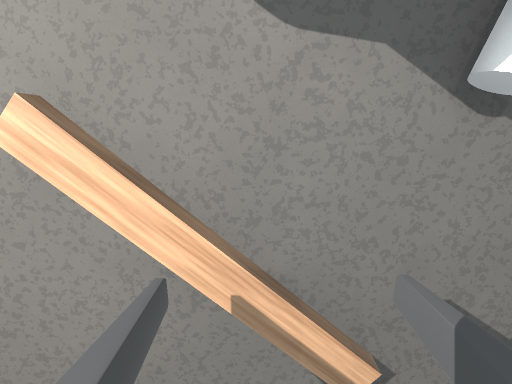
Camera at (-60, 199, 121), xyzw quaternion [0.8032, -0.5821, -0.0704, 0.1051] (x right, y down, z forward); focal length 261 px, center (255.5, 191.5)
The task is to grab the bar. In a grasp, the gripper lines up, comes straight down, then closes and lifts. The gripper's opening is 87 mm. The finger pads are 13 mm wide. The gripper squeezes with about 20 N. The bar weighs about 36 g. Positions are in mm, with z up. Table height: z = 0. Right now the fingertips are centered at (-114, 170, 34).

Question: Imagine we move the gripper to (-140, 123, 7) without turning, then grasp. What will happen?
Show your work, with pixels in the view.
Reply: Open fingertips: (260, 325) and (428, 322)
Their height above the table: 7 mm
Way in: a finger hits the bar at (260, 323).
Answer: A finger hits the bar on the way in.
